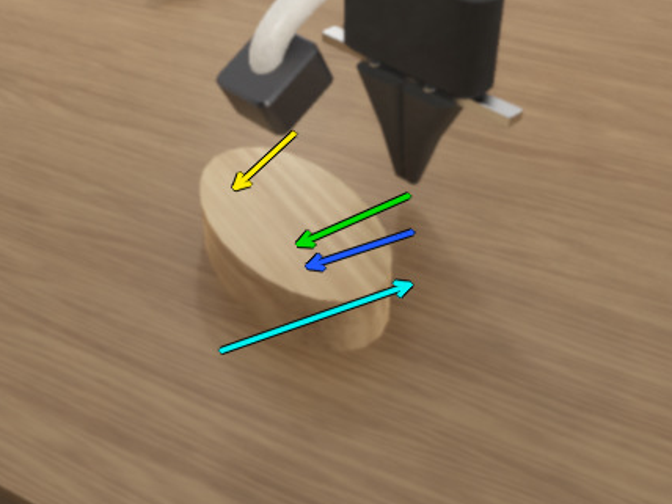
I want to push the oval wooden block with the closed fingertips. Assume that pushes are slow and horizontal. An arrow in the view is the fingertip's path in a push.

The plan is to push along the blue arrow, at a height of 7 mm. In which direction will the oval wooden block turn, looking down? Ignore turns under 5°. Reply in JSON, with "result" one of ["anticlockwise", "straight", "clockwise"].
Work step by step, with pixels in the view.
The push goes from (411, 232) to (308, 266).
In the view, it goes mostly left.
The center of mass is at (291, 239). Projected to the push's height, it's at (291, 252).
The push's line passes below the center of mass.
Pushing left, below the center of mass, turns it clockwise.
Answer: {"result": "clockwise"}
